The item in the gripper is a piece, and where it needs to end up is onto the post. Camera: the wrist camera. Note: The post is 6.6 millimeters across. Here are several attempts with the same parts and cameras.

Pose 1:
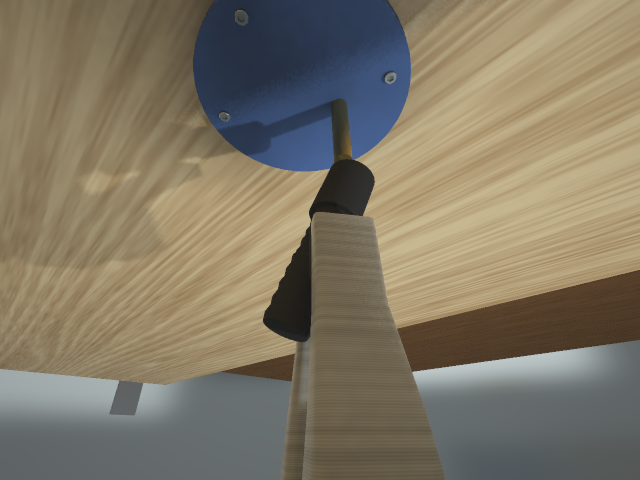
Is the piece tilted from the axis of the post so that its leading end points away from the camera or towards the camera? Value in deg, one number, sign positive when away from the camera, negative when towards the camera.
7

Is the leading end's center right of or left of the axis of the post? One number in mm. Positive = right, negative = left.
2.4
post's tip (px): (343, 161)
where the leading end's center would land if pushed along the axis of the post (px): (350, 160)

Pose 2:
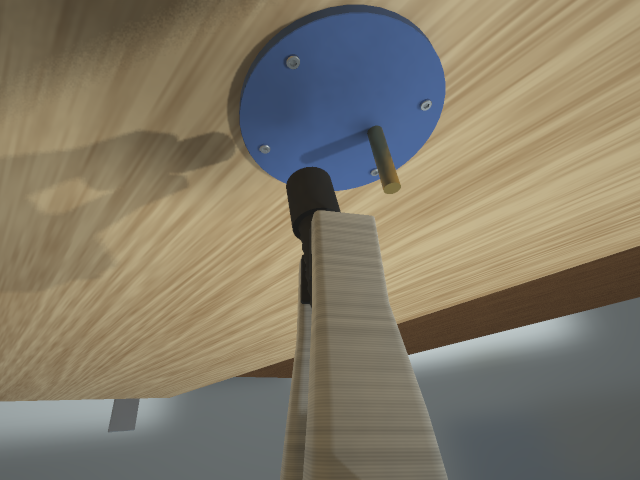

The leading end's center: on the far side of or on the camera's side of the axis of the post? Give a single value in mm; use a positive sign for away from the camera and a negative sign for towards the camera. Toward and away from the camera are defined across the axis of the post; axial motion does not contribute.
-14.9

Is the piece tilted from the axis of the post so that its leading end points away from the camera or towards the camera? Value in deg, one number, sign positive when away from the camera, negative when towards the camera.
7

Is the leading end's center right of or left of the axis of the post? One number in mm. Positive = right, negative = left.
-29.0
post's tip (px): (392, 188)
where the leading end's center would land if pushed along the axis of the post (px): (308, 182)
